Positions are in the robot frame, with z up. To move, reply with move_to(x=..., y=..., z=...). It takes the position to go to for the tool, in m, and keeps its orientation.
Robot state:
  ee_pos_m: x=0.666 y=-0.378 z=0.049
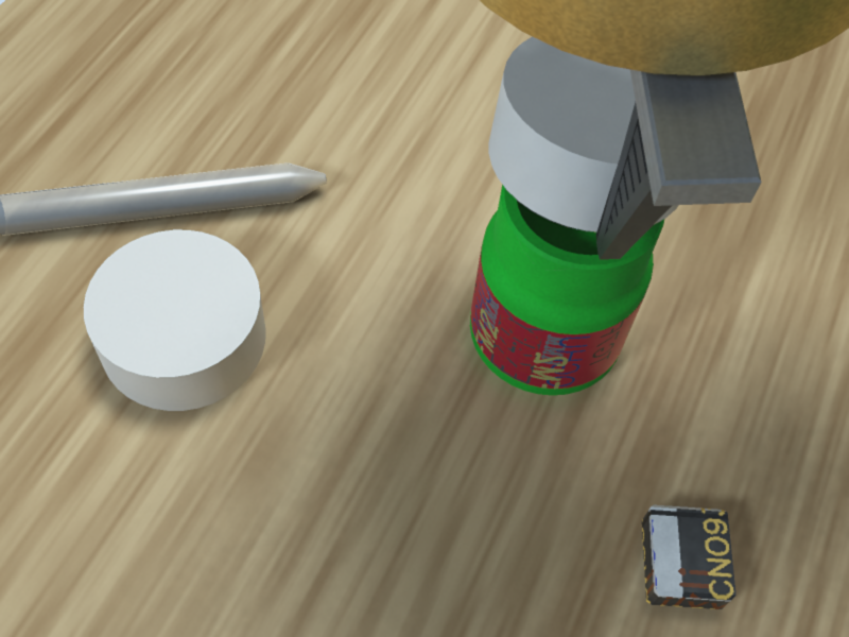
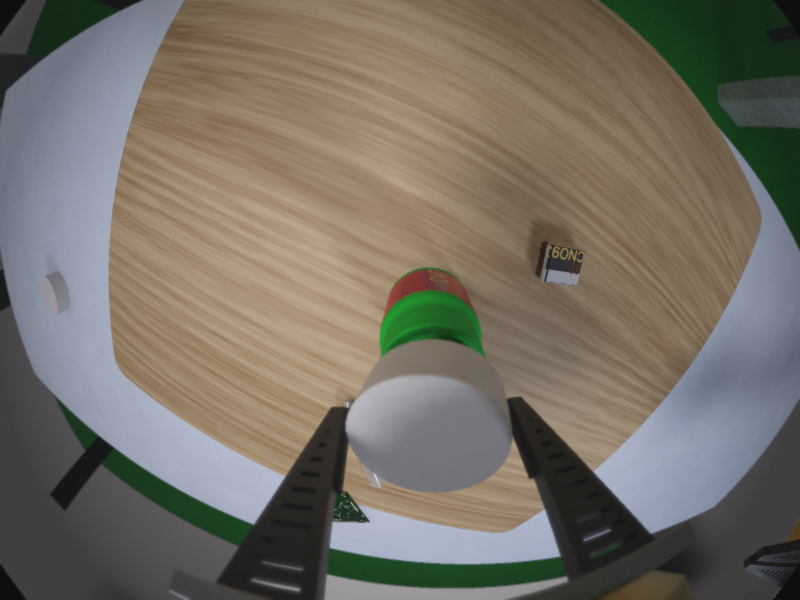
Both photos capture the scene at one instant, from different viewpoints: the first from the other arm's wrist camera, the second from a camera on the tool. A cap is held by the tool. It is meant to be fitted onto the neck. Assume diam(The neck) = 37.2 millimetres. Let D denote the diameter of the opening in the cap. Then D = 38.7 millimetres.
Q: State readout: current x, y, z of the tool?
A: x=0.666 y=-0.378 z=0.049
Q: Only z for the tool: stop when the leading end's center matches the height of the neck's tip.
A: move_to(x=0.666, y=-0.378, z=0.036)
